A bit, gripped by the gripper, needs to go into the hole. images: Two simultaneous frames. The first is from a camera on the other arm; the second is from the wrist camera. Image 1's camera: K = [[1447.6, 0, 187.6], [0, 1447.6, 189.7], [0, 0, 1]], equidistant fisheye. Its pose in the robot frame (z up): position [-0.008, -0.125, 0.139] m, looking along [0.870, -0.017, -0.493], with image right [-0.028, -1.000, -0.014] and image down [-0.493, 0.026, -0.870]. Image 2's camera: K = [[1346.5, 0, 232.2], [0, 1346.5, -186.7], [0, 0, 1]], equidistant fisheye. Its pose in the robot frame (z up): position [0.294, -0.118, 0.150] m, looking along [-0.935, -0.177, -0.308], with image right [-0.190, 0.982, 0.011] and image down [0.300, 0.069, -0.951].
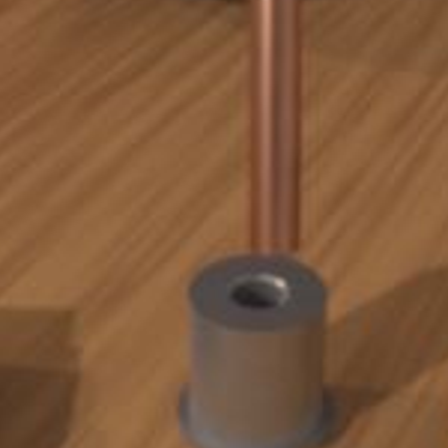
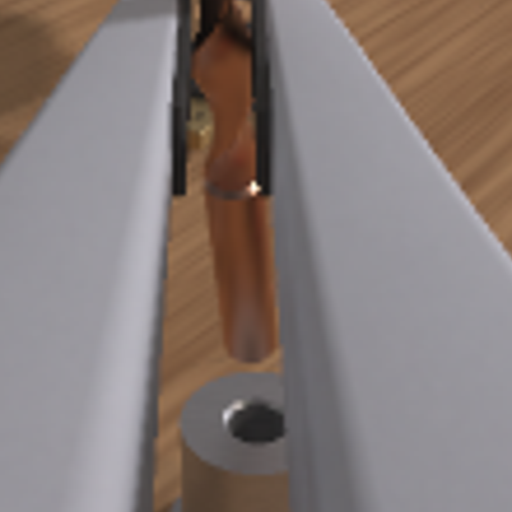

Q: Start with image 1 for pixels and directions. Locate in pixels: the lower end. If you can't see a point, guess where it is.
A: (274, 253)

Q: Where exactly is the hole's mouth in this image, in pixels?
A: (257, 291)

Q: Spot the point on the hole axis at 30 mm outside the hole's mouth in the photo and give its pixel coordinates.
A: (260, 103)

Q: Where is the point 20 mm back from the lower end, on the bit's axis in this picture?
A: (275, 108)

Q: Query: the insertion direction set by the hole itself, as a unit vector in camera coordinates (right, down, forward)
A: [0.01, 0.87, 0.49]

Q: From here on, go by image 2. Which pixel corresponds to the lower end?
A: (250, 343)

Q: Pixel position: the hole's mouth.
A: (257, 421)

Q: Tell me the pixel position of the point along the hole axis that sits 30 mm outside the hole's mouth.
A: (262, 241)

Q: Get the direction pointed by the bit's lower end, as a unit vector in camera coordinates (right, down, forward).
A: [0.06, 0.81, 0.58]

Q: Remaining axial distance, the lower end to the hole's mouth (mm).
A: 9.4 mm

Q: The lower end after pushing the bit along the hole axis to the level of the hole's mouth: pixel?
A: (249, 395)

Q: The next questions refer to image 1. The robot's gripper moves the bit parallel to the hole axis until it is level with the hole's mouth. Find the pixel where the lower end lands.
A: (273, 309)

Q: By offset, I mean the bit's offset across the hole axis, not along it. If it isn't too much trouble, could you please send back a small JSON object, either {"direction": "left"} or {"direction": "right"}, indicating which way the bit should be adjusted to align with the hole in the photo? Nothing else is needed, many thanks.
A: {"direction": "left"}

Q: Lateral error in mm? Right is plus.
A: 2.3 mm

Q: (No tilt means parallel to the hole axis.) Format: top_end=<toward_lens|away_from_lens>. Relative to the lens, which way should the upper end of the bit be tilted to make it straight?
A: top_end=toward_lens

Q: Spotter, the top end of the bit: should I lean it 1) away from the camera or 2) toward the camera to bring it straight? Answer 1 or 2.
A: 2

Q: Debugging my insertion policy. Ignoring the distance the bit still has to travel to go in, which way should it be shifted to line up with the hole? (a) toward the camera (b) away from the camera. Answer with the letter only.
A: b

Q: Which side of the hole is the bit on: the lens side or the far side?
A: the lens side

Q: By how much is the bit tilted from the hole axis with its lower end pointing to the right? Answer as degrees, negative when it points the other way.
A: +1

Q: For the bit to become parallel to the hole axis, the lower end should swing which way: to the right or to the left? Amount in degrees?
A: 1 degree left

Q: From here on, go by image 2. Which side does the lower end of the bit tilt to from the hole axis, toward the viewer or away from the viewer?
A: Away

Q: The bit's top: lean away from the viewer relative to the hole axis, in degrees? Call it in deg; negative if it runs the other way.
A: -18

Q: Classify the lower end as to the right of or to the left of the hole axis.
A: Left

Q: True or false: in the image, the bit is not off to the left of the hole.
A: False
